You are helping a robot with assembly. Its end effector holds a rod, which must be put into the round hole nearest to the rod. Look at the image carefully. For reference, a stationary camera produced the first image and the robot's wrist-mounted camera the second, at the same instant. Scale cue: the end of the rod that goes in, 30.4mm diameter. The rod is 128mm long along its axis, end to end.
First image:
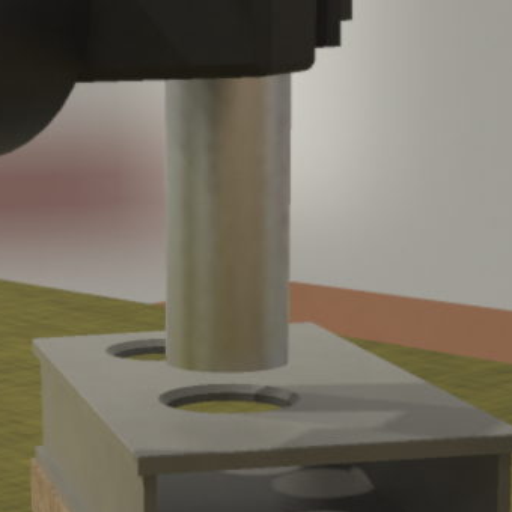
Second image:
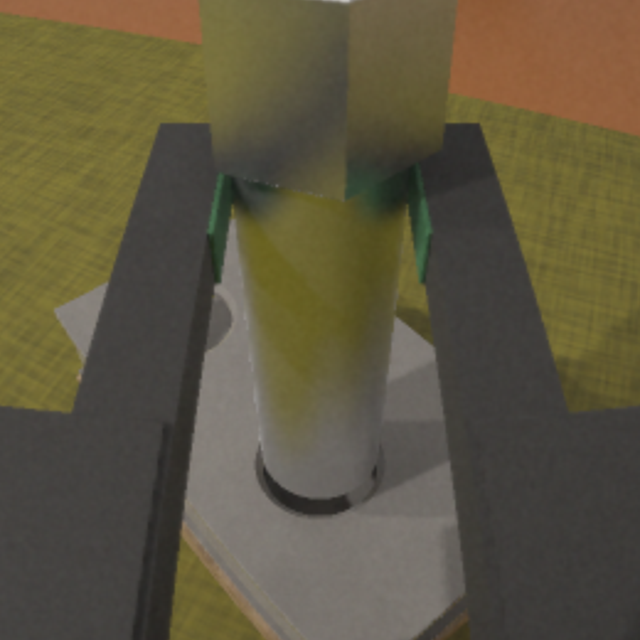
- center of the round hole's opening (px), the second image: [320, 462]
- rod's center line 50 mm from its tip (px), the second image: [320, 323]
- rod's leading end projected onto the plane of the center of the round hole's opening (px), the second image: [320, 465]
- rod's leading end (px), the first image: [226, 361]
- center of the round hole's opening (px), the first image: [228, 398]
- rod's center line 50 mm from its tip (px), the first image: [227, 164]

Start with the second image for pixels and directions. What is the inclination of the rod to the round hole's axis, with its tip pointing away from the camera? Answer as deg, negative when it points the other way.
-1

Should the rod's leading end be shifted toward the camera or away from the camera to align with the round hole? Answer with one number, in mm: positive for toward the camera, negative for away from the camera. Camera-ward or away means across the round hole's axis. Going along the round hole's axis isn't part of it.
-1
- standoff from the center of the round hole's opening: 10 mm
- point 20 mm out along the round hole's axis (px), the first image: [228, 321]
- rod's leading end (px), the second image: [320, 448]
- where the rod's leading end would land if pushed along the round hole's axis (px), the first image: [226, 398]
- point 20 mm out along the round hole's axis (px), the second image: [320, 424]

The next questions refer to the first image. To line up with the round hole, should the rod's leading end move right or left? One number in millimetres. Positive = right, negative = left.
0

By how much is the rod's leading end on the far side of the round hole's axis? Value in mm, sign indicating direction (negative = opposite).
-1

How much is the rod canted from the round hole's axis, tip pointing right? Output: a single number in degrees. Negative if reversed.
0

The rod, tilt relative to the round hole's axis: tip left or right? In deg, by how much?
0°
